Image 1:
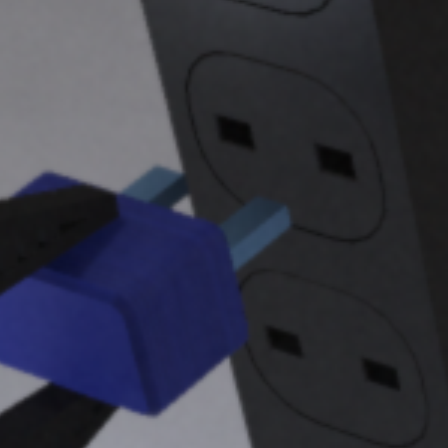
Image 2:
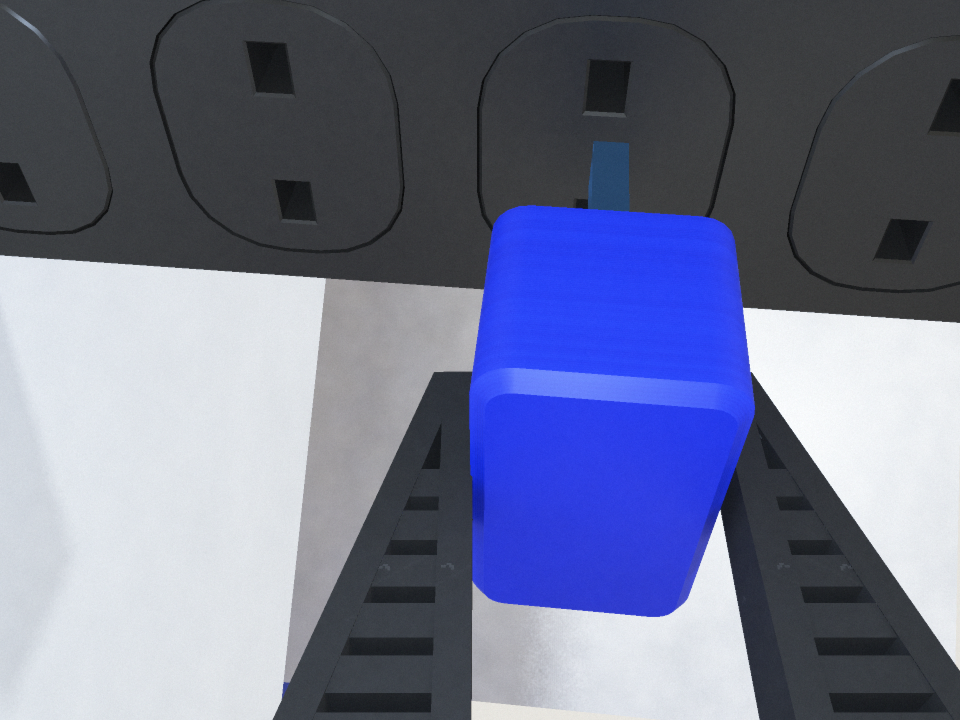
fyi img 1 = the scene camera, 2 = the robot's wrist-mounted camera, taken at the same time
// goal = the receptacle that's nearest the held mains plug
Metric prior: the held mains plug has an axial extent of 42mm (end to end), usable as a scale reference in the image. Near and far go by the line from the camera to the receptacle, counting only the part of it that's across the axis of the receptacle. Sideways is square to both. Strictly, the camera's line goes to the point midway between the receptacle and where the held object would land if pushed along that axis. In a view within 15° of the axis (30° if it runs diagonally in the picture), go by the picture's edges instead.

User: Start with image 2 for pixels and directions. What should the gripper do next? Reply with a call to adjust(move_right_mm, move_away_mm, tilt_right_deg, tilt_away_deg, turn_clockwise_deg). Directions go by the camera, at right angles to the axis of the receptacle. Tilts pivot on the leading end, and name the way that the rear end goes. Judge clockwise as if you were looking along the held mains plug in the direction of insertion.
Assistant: adjust(-0.2, -0.1, 0, 0, 0)
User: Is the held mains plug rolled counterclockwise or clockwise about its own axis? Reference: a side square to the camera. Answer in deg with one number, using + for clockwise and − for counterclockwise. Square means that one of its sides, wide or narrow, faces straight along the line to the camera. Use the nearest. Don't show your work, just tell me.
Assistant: 4
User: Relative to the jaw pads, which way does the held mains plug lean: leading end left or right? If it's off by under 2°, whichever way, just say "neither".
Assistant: Right
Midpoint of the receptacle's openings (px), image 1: (284, 147)
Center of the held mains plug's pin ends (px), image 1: (224, 193)
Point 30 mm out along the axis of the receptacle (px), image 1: (164, 241)
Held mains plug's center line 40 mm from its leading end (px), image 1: (56, 325)
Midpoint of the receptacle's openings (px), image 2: (599, 159)
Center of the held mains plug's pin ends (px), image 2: (599, 233)
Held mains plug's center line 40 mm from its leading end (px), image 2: (592, 503)
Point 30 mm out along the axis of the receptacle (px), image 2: (595, 317)
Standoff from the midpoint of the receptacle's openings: 15.2 mm
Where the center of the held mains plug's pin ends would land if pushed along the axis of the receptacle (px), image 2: (600, 160)
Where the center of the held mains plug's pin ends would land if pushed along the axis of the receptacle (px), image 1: (284, 146)
